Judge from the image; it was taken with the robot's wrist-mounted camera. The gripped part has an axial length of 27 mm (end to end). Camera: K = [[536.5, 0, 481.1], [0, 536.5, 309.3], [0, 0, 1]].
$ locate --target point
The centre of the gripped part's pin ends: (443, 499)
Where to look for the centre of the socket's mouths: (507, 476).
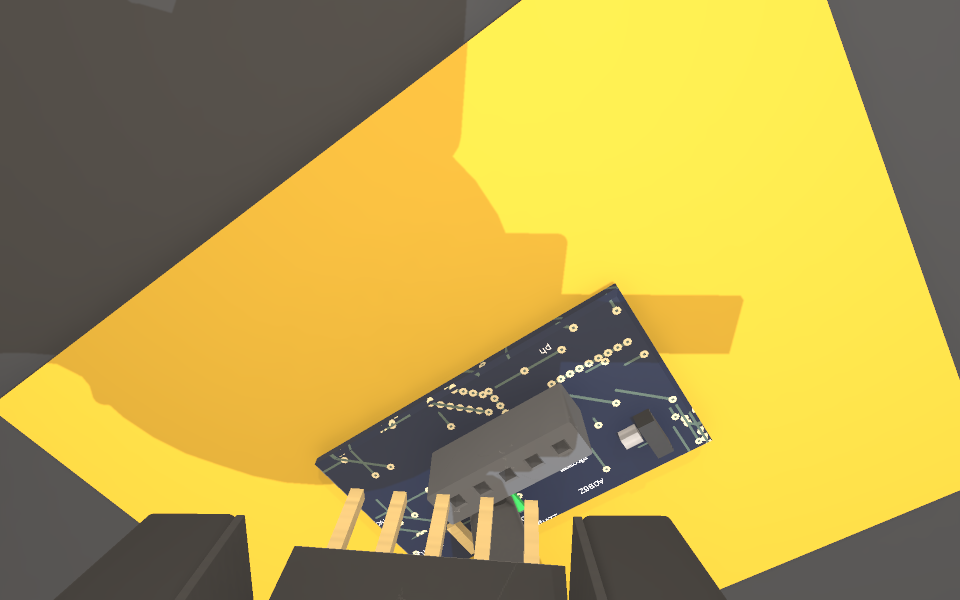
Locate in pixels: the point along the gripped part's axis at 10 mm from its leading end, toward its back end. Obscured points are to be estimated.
(429, 574)

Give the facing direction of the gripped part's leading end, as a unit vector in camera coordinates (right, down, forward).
[0.08, -0.43, 0.90]

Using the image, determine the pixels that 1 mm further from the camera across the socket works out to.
4.7

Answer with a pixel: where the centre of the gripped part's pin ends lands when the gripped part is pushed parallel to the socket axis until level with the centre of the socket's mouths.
(451, 396)

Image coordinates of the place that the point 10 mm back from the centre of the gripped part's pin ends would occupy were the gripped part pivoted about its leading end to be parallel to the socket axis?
(437, 574)

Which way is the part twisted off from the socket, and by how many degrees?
Clockwise, 35°

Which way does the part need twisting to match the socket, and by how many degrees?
Counterclockwise, 35°

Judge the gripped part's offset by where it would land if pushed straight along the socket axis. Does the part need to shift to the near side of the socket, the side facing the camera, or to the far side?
far

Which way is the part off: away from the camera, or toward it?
toward

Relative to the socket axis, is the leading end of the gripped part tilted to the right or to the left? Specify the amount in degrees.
5° right

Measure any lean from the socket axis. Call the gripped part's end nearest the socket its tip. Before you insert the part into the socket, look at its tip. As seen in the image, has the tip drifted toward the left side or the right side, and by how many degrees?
The right side, 5 degrees
